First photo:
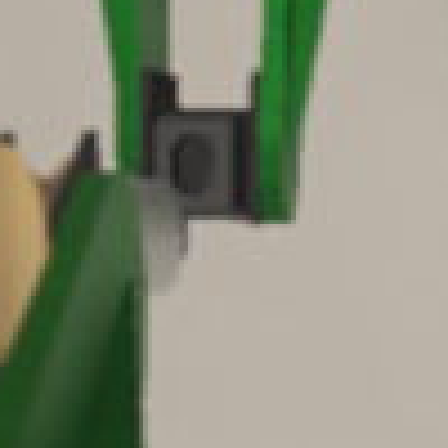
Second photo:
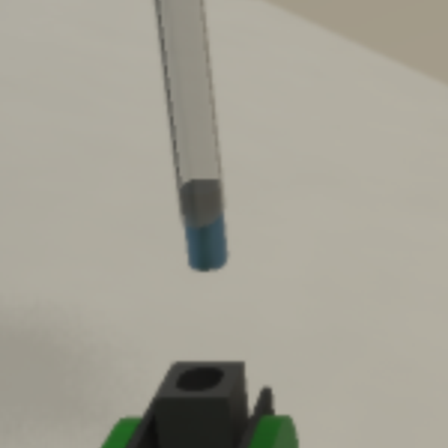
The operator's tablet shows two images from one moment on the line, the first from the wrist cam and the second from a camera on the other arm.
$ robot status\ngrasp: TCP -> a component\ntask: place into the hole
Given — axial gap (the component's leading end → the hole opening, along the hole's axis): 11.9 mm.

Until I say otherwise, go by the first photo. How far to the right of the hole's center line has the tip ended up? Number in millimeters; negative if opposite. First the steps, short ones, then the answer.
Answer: Tip at (168, 236), hole at (192, 163)
Gap along the axis ≈ 11.9 mm
Pushed straight in, it lands at (185, 232)
Its miss has a component of 7.5 px to the left
Scale that way ≈ 8.69 px/mm
Offset = 7.5 / 8.69 = 0.9 mm
Answer: -0.9
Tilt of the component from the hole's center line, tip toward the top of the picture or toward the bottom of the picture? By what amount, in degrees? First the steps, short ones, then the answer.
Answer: Tip at (168, 236)
50 mm back along its center line: (77, 246)
If it were straight, that would be at (77, 259)
The difference has a component of 12.8 px toward the top of the picture
At about 11.45 px/mm, that's 12.8 / 11.45 = 1.1 mm
Its back end leans asin(1.1 / 50) = 1° that way, so its tip points toward the bottom of the picture
Answer: Down, 1 deg
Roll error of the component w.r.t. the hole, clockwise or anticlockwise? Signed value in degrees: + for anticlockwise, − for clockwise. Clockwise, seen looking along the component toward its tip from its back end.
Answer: 3
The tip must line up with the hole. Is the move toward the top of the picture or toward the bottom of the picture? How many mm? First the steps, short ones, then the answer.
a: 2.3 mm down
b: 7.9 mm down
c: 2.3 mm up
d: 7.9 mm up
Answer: Tip at (168, 236), hole at (192, 163)
Gap along the axis ≈ 11.9 mm
Pushed straight in, it lands at (185, 232)
Its miss has a component of 68.4 px toward the bottom of the picture
Scale that way ≈ 8.66 px/mm
Offset = 68.4 / 8.66 = 7.9 mm
Answer: d
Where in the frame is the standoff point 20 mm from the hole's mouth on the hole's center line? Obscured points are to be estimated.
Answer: (164, 165)
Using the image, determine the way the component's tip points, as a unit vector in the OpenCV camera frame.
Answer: [-0.03, 0.03, 1.00]
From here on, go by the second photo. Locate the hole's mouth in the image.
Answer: (199, 379)
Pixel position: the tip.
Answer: (208, 262)
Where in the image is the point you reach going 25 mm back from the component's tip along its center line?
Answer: (185, 54)
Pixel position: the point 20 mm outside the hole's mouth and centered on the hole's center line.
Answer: (181, 217)
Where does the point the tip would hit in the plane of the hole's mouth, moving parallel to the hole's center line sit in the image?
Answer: (218, 353)
